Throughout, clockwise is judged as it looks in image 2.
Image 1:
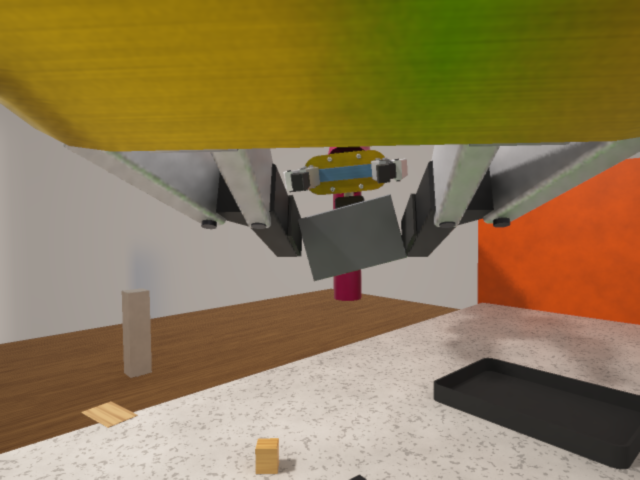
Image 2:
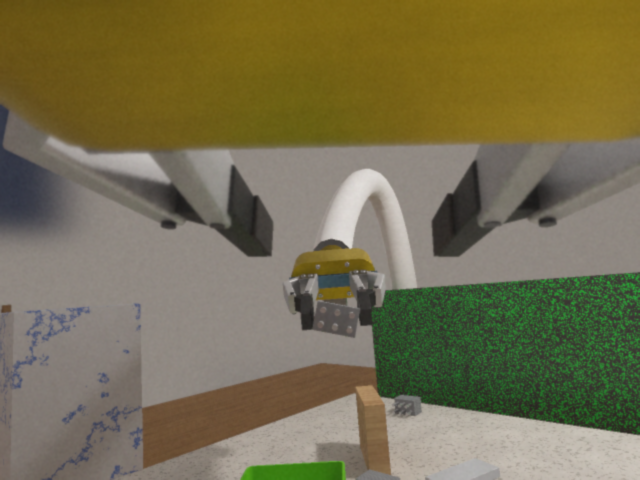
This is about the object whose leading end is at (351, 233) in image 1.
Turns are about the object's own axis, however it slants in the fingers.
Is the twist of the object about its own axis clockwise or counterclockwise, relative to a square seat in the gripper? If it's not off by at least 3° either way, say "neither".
clockwise
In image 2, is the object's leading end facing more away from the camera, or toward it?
toward
